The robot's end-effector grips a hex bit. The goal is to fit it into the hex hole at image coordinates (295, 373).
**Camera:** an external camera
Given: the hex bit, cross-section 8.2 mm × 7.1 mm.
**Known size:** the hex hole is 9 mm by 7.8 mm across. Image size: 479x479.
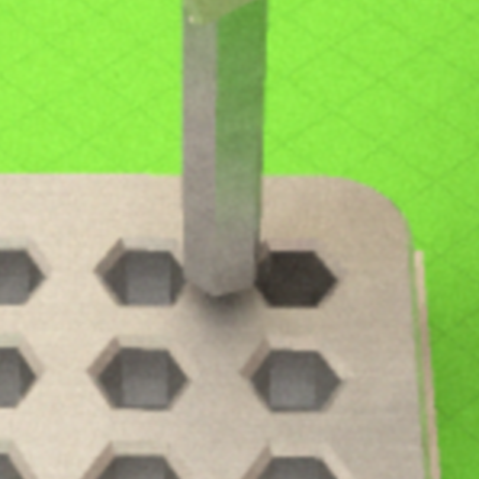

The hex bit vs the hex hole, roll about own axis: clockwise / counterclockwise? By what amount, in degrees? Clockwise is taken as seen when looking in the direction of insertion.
Counterclockwise, 20°
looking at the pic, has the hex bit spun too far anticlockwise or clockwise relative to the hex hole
anticlockwise
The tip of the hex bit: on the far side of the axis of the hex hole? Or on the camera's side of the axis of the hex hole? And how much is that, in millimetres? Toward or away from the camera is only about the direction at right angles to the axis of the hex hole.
Far side, 11.9 mm
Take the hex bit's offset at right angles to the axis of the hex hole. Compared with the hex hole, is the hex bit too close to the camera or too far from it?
Too far
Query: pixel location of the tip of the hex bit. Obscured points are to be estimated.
x=221, y=270
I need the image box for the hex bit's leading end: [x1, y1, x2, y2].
[189, 246, 253, 295]
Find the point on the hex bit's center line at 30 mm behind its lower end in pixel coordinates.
x=224, y=42
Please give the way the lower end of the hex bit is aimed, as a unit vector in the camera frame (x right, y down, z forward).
[0.04, 0.66, 0.75]
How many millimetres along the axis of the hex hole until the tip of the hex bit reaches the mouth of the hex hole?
1.5 mm
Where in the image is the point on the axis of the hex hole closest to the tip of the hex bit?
x=296, y=363
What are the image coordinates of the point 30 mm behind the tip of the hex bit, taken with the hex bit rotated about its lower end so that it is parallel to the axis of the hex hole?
x=224, y=42
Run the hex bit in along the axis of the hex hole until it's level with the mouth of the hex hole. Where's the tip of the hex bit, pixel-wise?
x=221, y=280
